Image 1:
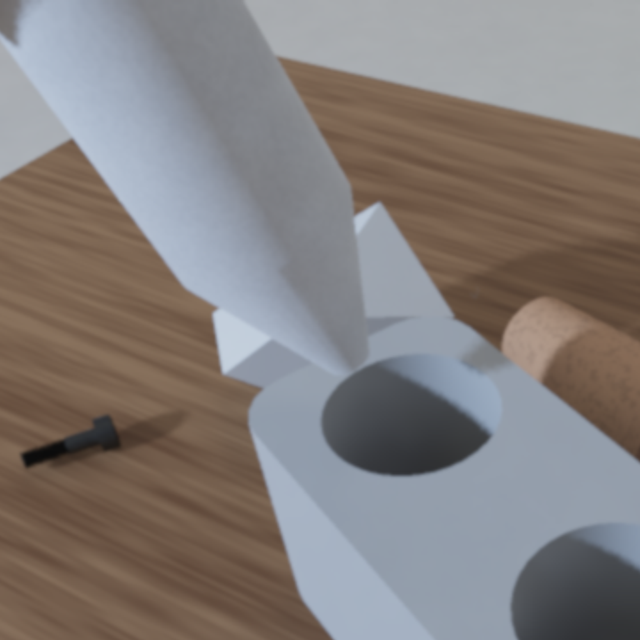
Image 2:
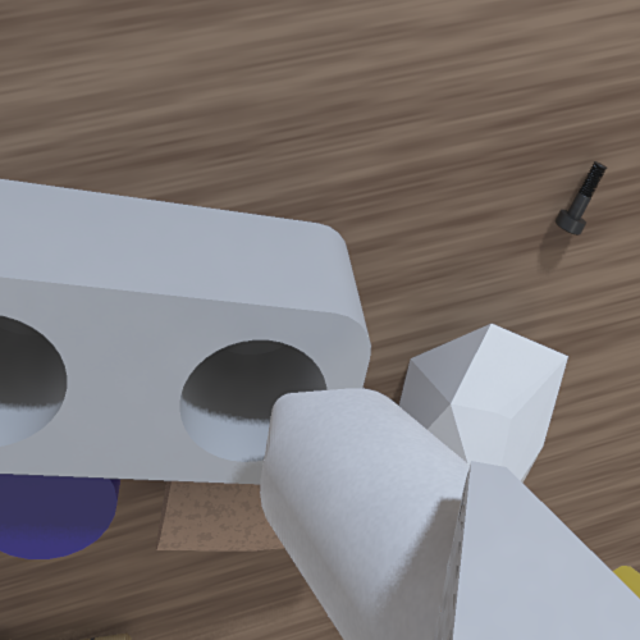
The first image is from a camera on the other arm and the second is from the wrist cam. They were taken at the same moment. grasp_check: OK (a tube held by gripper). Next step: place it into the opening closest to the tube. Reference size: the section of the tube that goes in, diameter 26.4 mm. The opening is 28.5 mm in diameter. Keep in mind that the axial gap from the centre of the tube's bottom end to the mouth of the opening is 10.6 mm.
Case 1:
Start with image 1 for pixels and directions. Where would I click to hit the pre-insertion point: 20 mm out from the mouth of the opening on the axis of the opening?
[396, 308]
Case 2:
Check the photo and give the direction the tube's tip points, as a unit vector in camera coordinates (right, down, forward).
[0.39, 0.70, 0.59]
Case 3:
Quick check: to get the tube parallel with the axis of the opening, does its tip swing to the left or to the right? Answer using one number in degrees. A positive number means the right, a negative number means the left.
-20
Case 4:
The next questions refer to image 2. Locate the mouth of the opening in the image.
[255, 402]
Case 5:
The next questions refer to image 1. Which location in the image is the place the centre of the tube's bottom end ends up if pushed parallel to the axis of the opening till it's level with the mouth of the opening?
[360, 412]
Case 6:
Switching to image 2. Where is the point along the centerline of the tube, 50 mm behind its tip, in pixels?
[419, 557]
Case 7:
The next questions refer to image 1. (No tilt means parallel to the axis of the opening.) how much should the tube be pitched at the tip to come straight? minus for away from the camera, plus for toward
-8°
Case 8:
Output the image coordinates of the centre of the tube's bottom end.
[350, 360]
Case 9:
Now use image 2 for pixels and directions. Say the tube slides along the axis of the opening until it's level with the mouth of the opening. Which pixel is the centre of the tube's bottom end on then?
[286, 377]
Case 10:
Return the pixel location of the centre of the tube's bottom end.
[288, 410]
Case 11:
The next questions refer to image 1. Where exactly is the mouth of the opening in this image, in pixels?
[411, 411]
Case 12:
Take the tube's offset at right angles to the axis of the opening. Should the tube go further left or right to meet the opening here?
right
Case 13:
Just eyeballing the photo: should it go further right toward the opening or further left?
It should go further right.
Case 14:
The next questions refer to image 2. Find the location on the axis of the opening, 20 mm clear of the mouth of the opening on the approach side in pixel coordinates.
[255, 472]
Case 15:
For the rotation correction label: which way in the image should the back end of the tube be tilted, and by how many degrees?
Left, 18°
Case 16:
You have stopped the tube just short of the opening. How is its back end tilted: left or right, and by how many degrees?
Right, 18°
